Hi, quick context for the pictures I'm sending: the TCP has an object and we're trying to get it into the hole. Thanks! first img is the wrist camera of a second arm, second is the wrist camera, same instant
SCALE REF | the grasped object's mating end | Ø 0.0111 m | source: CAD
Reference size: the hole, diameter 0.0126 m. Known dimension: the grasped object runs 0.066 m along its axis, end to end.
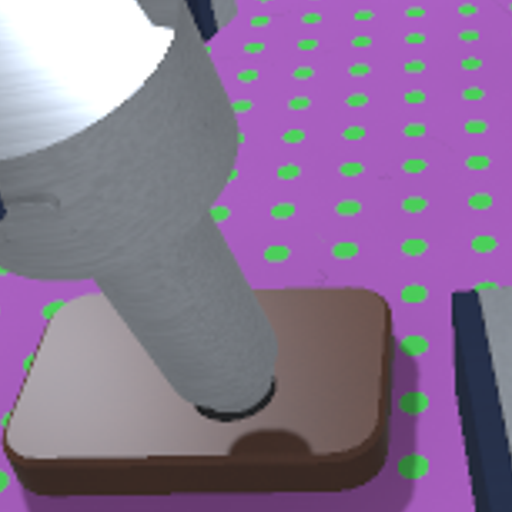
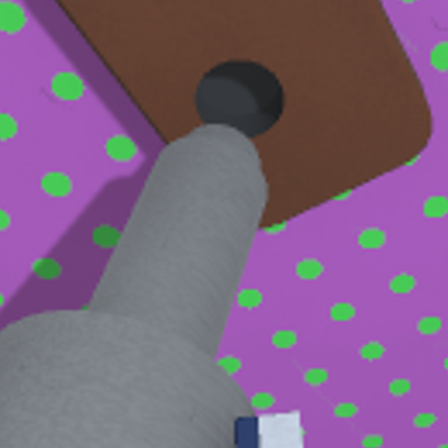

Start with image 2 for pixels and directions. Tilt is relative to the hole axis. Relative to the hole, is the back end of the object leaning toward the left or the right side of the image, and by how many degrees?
Toward the left side, 15 degrees

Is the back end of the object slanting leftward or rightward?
It slants leftward.

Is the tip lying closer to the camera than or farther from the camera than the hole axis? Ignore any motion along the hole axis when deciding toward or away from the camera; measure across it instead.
farther

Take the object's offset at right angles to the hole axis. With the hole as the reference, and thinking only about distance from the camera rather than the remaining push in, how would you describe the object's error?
Further from the camera than the target

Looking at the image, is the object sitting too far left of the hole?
Yes

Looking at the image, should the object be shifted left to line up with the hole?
No

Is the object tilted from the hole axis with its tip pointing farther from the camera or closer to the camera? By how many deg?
1 degree closer
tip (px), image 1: (236, 379)
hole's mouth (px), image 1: (234, 389)
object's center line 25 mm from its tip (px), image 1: (174, 280)
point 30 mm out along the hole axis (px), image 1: (194, 234)
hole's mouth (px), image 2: (240, 100)
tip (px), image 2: (221, 156)
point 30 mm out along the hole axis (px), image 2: (250, 233)
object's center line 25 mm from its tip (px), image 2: (174, 275)
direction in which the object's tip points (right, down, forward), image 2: [0.14, -0.73, 0.67]
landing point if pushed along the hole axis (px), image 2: (220, 128)
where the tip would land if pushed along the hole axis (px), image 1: (245, 413)

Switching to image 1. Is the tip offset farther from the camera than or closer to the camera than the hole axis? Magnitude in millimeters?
5.3 mm closer

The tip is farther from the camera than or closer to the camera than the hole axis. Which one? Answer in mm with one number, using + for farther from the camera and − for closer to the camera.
-5.3

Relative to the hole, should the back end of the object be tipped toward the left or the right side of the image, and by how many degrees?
Toward the right side, 10 degrees
